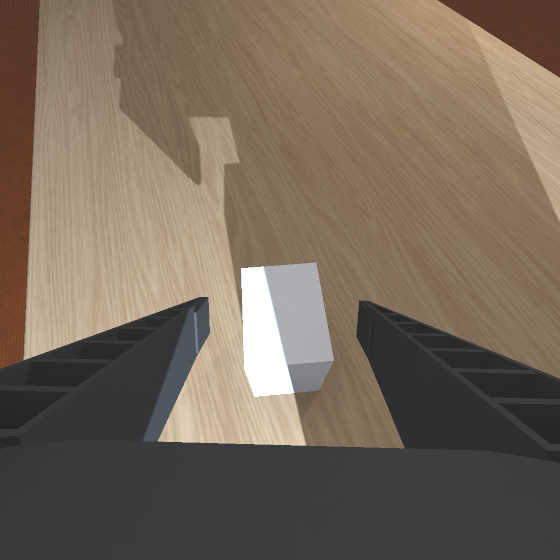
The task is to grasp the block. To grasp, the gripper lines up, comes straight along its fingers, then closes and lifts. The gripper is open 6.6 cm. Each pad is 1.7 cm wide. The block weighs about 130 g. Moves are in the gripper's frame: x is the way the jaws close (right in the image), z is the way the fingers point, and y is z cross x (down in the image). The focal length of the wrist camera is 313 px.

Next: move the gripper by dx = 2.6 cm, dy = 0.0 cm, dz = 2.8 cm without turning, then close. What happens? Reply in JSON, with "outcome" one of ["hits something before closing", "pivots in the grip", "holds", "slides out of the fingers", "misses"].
{"outcome": "hits something before closing"}

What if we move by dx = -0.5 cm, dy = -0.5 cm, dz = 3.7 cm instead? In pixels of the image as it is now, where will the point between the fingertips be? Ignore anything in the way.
(274, 284)

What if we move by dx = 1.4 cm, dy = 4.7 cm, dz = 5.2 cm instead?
(304, 357)
